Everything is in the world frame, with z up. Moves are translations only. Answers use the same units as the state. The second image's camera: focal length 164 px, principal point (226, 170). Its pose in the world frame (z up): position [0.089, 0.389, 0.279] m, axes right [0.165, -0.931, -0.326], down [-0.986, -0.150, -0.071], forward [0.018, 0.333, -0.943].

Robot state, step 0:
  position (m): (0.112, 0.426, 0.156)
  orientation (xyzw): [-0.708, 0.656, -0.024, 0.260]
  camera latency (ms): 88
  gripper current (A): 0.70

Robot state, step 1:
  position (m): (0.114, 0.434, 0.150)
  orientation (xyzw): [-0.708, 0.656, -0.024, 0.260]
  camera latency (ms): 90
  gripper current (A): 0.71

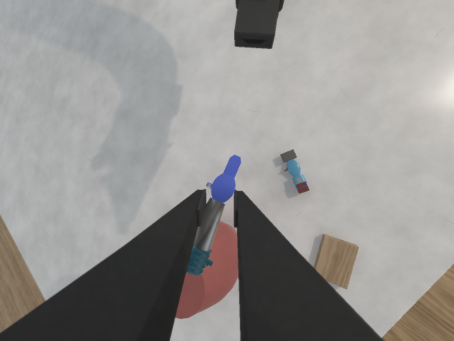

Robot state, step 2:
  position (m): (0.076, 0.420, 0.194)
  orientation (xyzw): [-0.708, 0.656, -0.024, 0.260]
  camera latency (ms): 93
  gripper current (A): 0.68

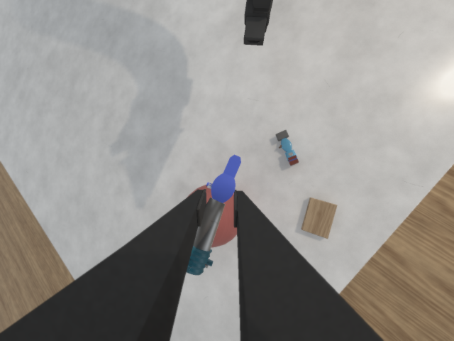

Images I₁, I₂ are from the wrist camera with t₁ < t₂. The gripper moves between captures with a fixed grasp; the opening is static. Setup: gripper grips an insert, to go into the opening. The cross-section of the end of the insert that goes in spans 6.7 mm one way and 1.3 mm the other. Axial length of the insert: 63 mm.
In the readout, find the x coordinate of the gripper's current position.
0.076 m

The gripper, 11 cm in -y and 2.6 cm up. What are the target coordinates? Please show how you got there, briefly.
Now at (0.076, 0.420, 0.194)
Move by (0.000, -0.110, 0.026)
x: 0.076 + 0.000 = 0.076
y: 0.420 - 0.110 = 0.310
z: 0.194 + 0.026 = 0.220
So: (0.076, 0.310, 0.220)
